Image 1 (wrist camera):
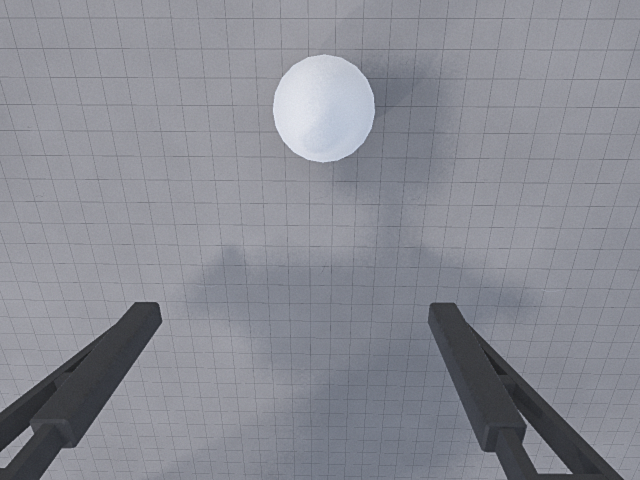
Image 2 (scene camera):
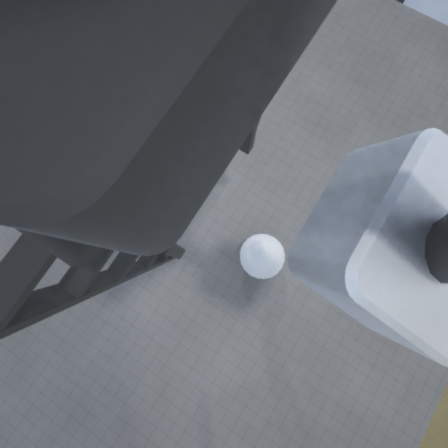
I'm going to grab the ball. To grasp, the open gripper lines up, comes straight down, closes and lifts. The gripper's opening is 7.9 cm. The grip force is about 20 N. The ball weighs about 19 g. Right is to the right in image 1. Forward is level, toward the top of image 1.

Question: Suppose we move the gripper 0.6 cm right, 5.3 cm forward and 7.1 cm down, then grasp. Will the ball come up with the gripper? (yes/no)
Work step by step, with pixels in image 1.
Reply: Open fingertips: (223, 110) and (414, 108)
Their height above the table: 0.9 cm
Way in: clear.
The fingers overlap it by 3.0 cm from their tips.
Width at the pads: 3.9 cm
Once gripped, the pads press on it head-on.
Weight: about 19 g
Center of mass: (323, 111), 0.1 cm horizontally from the middle of where it's gripped
The pads can hold that.
Answer: yes
